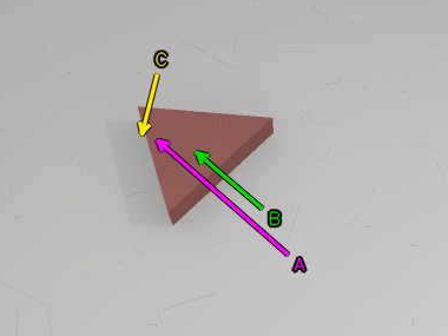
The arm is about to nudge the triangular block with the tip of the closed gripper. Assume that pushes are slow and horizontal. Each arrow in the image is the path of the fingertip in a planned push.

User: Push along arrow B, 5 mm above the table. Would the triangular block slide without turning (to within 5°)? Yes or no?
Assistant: Yes
